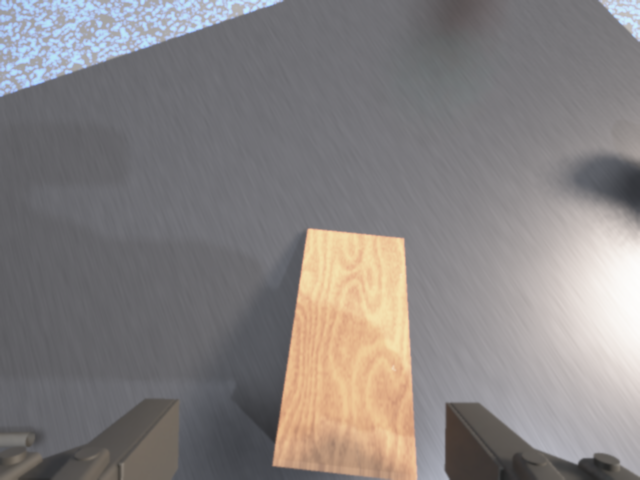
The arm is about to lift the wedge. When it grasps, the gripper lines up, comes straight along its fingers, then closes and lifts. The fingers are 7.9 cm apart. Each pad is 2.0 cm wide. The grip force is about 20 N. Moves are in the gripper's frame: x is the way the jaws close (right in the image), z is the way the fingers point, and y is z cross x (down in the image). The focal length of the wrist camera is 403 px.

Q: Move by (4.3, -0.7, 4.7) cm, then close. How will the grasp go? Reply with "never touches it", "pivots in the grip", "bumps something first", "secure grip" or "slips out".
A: bumps something first
